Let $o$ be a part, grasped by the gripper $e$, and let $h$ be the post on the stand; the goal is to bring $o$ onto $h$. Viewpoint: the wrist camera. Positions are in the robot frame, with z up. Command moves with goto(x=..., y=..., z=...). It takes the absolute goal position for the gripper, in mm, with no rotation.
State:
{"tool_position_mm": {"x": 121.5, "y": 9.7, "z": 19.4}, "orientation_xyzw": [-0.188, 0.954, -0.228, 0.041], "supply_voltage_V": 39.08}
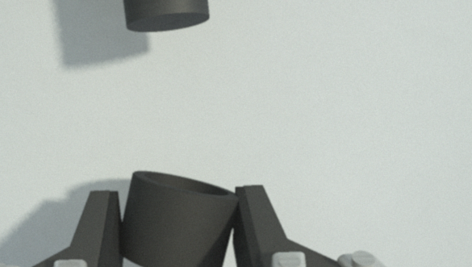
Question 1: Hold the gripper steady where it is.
goto(x=121.5, y=9.7, z=19.4)
